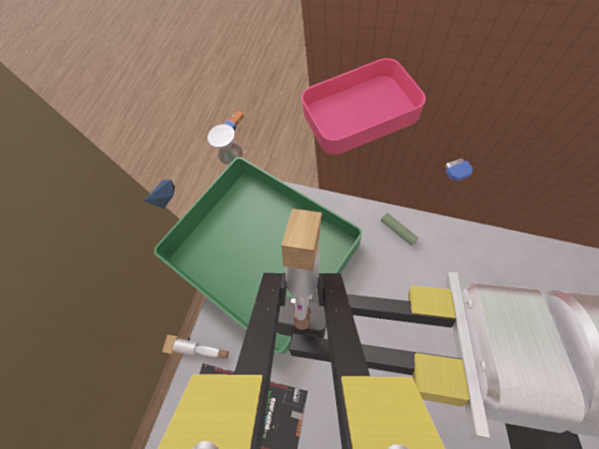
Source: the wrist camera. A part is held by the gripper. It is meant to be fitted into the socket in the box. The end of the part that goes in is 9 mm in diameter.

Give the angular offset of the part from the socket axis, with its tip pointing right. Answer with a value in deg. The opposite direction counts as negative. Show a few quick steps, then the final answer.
Tip at (301, 322)
50 mm back along its center line: (302, 273)
If it were straight, that would be at (304, 273)
The difference has a component of 2.2 px left
At about 2.14 px/mm, that's 2.2 / 2.14 = 1.0 mm
Its back end leans asin(1.0 / 50) = 1° that way, so its tip points right
Final answer: +1

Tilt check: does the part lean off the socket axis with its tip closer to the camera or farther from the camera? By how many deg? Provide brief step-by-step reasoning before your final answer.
If it were straight, the part would be seen about 26° from end-on
It's seen about 26° from end-on
Its back end leans 26 - 26 = 0°
Final answer: 0°

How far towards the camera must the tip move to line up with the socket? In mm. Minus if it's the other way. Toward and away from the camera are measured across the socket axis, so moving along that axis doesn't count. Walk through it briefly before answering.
Tip at (301, 322), socket at (302, 312)
Gap along the axis ≈ 2.0 mm
Pushed straight in, it lands at (301, 324)
Its miss has a component of 11.7 px closer to the camera
Scale that way ≈ 1.58 px/mm
Offset = 11.7 / 1.58 = 7.4 mm
Final answer: -7.4

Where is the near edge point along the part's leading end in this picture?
(301, 329)

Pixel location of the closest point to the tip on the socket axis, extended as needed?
(302, 310)
